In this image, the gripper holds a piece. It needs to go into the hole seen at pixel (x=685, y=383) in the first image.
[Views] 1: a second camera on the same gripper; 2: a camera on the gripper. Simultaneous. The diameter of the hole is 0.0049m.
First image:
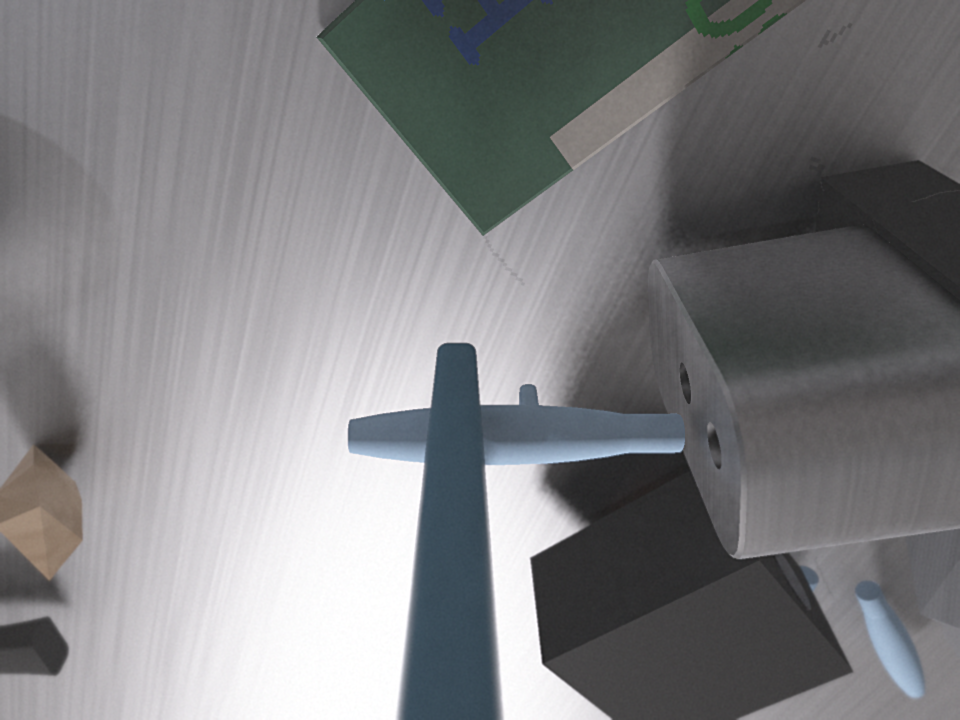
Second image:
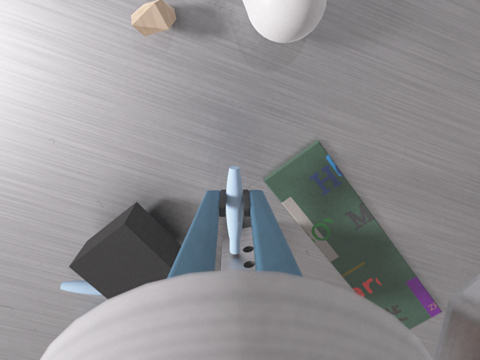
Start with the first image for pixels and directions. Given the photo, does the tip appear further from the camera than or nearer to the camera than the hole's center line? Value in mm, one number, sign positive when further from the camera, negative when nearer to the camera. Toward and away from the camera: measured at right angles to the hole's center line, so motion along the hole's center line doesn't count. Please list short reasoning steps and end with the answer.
The first image: tip at [679, 432], hole at [685, 383]
The second image: tip at [235, 251], hole at [248, 249]
Let g be the gap along the axis, d the offset away from the first image's camera, and s the offset downward in the first image
s ≈ 5.5 mm
In the first image it looks 1.6 mm out along the axis: 0.98 g + 0.2 d - 0.01 s = 1.6
In the second image it looks -5.7 mm across the axis (right is positive): -0.58 d - 0.81 s = -5.7
Solving: g = 1.3 mm, d = 2.1 mm
=> +2.1

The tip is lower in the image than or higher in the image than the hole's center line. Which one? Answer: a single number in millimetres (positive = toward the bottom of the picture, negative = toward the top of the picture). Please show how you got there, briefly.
Tip at [679, 432], hole at [685, 383]
Gap along the axis ≈ 1.3 mm
Pushed straight in, it lands at [690, 431]
Its miss has a component of 48.2 px toward the bottom of the picture
Scale that way ≈ 8.68 px/mm
Offset = 48.2 / 8.68 = 5.6 mm
=> +5.6

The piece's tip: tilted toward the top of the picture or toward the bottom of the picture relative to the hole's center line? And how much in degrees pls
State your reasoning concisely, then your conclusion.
Tip at [679, 432]
30 mm back along its center line: [423, 435]
If it were straight, that would be at [428, 471]
The difference has a component of 36.4 px toward the top of the picture
At about 8.51 px/mm, that's 36.4 / 8.51 = 4.3 mm
Its rear end leans asin(4.3 / 30) = 8° that way, so its tip points toward the bottom of the picture
=> 8° down

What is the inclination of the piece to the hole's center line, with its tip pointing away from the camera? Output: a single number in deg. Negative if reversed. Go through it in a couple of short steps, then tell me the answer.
If it were straight, the piece would be seen about 80° from end-on
It's seen about 73° from end-on
Its rear end leans 80 - 73 = 7° nearer to the camera, so its tip points further from the camera
=> +7
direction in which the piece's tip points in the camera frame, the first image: [1.00, -0.01, 0.02]
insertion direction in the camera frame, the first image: [0.98, -0.16, -0.07]
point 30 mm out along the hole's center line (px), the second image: [235, 187]
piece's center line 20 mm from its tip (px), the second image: [234, 209]
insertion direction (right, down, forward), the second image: [0.18, 0.91, 0.38]
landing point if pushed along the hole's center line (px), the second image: [235, 253]
